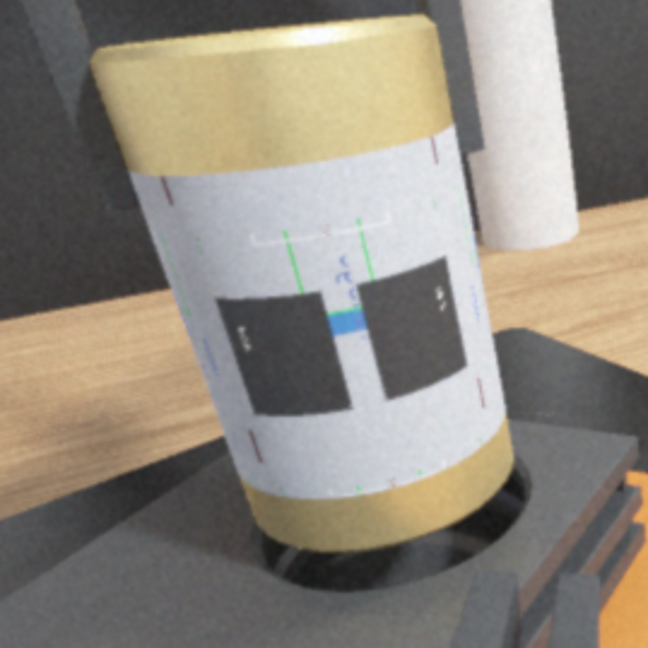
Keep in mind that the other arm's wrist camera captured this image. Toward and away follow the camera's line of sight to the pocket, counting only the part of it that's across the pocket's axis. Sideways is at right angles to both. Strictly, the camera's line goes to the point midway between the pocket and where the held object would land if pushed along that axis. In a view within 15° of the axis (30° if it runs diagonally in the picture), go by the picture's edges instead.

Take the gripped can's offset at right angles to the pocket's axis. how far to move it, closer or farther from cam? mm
farther, 2.1 mm
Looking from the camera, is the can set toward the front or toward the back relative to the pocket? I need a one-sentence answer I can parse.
It is set toward the front.
